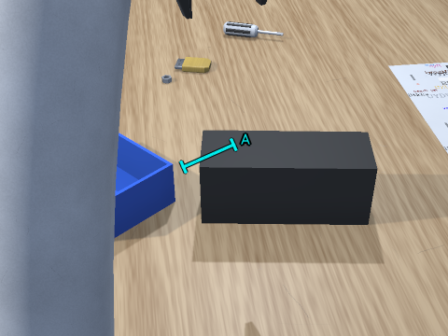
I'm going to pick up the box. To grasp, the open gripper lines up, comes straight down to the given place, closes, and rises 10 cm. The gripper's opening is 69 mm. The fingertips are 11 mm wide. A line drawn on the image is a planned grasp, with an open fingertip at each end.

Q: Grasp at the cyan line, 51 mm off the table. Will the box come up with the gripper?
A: No
